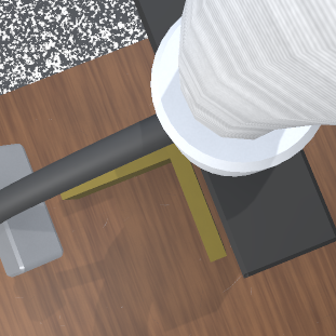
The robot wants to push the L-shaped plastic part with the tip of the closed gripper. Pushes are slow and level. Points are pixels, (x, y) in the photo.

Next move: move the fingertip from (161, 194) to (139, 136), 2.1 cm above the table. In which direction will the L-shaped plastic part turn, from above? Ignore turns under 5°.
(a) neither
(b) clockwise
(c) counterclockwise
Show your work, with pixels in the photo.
In the photo, it goes mostly up.
The center of mass is at (159, 185).
The push's line passes through the center of mass.
Pushing up, through the center of mass, slides it with almost no turn.
Answer: a
